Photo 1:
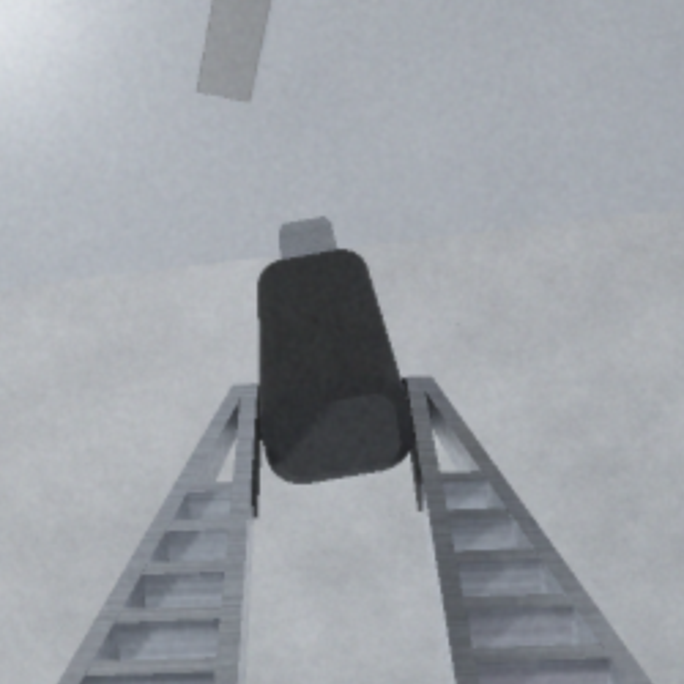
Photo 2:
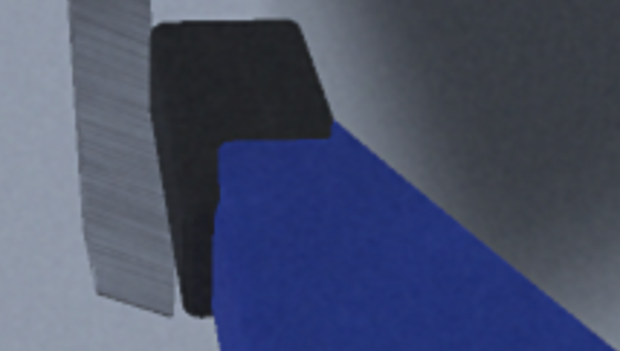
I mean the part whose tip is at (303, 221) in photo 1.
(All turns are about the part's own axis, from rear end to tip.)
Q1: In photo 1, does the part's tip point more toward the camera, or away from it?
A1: Away
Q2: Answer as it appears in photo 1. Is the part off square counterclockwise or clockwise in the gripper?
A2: Counterclockwise
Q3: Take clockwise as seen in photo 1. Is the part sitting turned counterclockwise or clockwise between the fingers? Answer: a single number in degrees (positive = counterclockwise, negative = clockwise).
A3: 7
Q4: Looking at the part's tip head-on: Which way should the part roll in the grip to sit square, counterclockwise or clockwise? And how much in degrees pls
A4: Counterclockwise, 7°
